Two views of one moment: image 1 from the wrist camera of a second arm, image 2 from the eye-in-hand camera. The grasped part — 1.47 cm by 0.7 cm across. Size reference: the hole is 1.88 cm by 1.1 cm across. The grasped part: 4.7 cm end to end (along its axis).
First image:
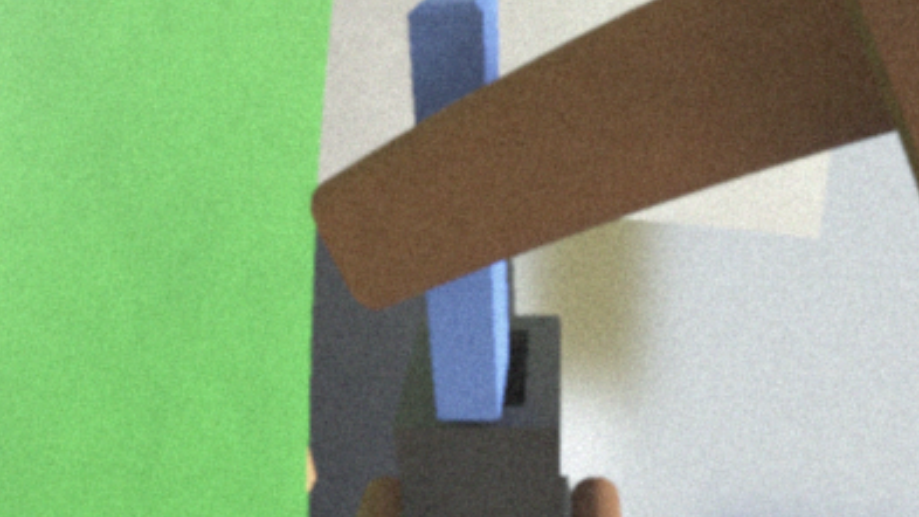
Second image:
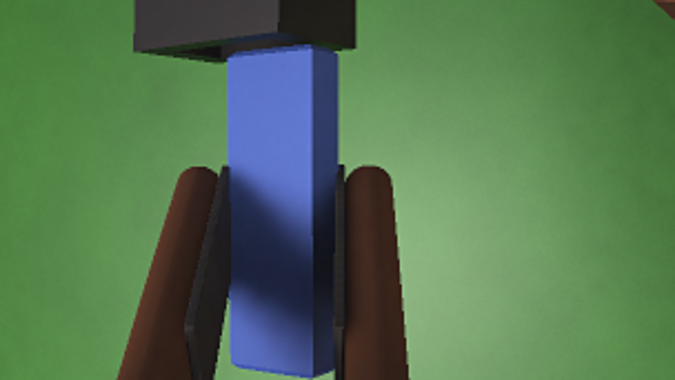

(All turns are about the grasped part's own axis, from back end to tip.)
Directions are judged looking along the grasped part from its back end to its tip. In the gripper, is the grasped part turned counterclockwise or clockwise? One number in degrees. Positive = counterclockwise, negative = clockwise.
31
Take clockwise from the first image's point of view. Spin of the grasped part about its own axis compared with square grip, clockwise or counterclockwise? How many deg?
31 deg counterclockwise
